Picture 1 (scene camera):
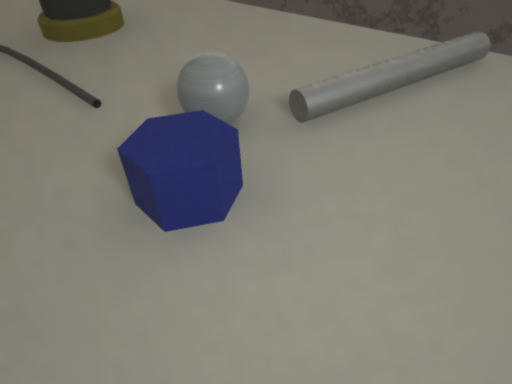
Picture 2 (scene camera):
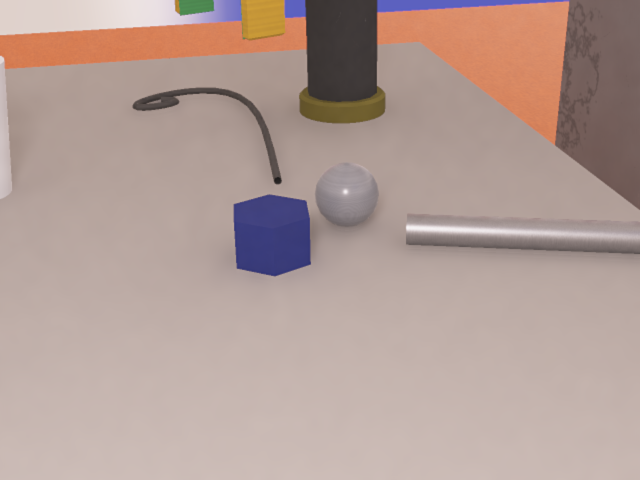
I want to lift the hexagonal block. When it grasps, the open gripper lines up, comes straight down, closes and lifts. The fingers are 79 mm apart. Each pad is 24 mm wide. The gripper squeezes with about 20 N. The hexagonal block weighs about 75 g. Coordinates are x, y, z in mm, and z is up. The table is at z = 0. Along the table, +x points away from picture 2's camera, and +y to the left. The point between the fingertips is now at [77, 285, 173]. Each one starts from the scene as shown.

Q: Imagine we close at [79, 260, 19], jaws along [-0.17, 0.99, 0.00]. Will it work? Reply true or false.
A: false

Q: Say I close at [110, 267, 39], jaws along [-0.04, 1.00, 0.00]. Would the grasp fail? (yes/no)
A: yes

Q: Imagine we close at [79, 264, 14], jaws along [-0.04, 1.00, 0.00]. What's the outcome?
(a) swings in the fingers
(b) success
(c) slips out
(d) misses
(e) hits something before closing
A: c

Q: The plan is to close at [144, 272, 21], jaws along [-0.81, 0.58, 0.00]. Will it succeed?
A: No

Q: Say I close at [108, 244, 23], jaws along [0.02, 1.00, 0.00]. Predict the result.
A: A finger hits the hexagonal block on the way in.

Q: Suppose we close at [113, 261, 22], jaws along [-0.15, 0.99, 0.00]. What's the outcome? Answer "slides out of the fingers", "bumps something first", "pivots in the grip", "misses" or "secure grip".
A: secure grip

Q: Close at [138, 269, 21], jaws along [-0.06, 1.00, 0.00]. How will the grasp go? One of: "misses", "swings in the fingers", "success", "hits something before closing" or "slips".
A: hits something before closing
